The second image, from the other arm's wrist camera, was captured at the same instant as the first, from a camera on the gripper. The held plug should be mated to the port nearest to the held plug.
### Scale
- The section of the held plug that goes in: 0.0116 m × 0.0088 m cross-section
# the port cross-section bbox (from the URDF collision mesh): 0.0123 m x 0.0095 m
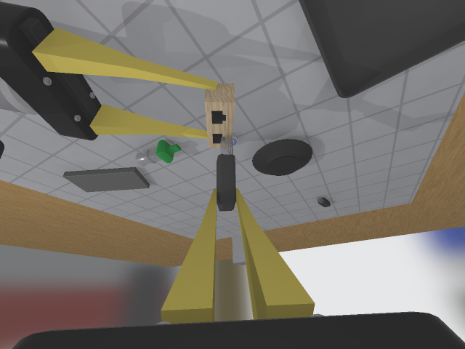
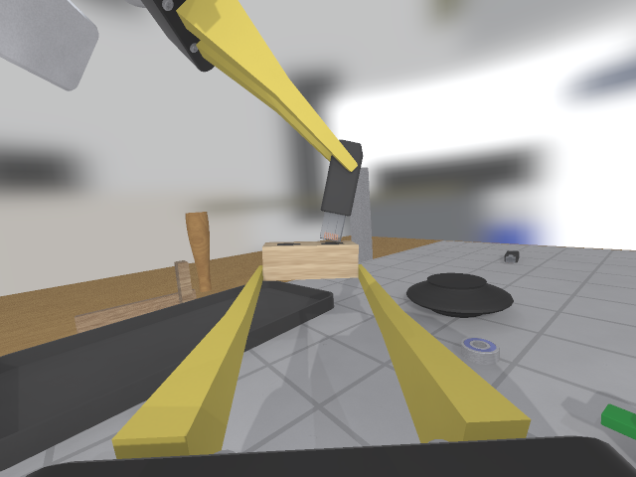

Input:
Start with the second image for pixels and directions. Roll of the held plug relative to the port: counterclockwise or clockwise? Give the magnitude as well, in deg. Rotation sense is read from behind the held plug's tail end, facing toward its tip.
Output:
clockwise, 5 deg

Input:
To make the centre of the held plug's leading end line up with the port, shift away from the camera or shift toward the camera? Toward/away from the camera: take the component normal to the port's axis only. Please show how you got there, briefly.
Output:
The second image: tip at (329, 239), port at (332, 243)
The first image: tip at (225, 140), port at (217, 138)
Let g be the gap along the axis, d the offset away from the second image's camera, and s the offset to the right in the second image
s ≈ -1.3 mm
In the second image it looks 2.1 mm out along the axis: 0.99 g + 0.13 d = 2.1
In the first image it looks 6.0 mm across the axis (right is positive): 0.99 d - 0.14 s = 6.0
Solving: g = 1.3 mm, d = 5.9 mm
So: toward

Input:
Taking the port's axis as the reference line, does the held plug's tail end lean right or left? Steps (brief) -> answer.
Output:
Tip at (329, 239)
50 mm back along its center line: (347, 150)
If it were straight, that would be at (329, 148)
The difference has a component of 18.5 px right
At about 1.84 px/mm, that's 18.5 / 1.84 = 10.1 mm
Its tail end leans asin(10.1 / 50) = 12° that way, so its tip points left
So: right
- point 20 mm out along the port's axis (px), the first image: (217, 160)
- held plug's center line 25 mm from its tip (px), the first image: (225, 170)
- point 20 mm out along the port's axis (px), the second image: (332, 206)
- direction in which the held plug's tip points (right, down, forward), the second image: [-0.19, 0.98, 0.09]
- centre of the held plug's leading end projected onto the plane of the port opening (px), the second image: (329, 242)
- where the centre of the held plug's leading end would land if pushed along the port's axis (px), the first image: (225, 138)
